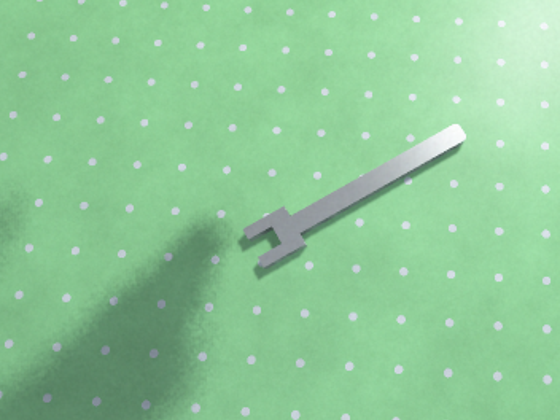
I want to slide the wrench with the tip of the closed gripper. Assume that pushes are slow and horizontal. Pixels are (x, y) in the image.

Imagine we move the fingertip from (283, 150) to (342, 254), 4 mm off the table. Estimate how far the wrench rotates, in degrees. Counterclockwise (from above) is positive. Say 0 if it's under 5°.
31
